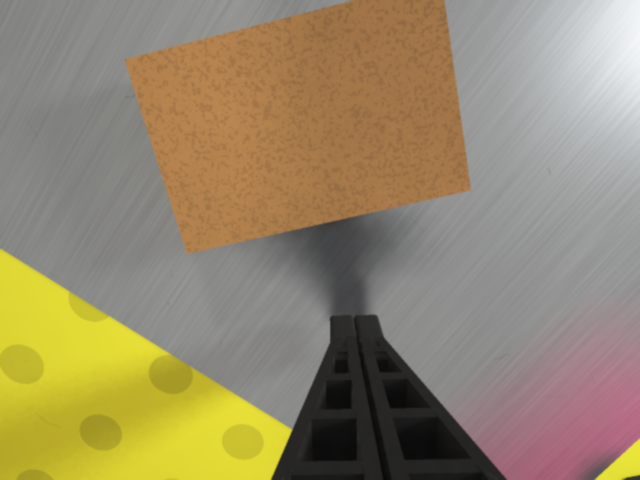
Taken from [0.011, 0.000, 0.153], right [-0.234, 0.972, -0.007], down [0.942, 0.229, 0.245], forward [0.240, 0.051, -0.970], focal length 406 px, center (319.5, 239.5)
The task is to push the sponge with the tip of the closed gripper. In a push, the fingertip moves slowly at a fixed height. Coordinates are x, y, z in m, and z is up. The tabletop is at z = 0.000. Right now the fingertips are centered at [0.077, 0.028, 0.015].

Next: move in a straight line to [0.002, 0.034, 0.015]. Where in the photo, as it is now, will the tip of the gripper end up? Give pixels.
[429, 135]

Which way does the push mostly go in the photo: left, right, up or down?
up

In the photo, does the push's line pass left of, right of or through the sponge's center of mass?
Right of it

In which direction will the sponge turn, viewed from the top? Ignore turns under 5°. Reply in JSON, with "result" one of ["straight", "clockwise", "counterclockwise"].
{"result": "counterclockwise"}

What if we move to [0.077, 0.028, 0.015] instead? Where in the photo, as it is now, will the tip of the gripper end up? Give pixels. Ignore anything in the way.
[352, 335]
